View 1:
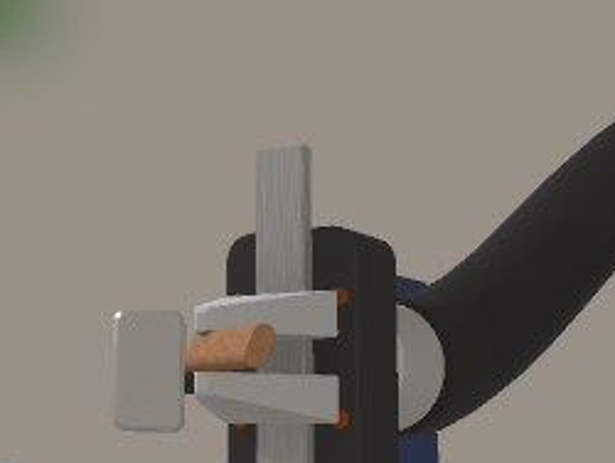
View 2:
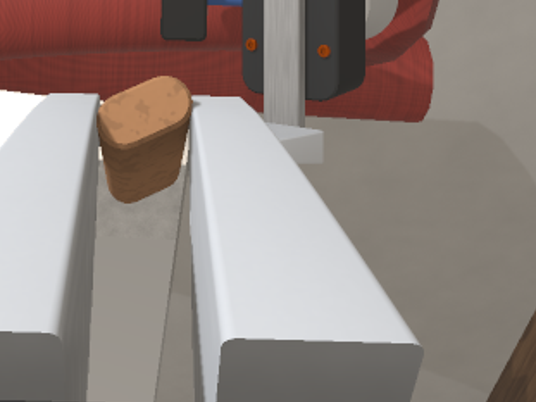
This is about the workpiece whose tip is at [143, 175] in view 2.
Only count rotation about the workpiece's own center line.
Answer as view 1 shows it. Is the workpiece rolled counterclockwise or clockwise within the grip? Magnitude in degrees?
25° clockwise
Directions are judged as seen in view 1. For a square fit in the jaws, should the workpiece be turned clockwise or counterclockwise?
counterclockwise
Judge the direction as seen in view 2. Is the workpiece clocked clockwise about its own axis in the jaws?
no
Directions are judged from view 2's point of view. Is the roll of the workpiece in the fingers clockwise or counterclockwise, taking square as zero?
counterclockwise
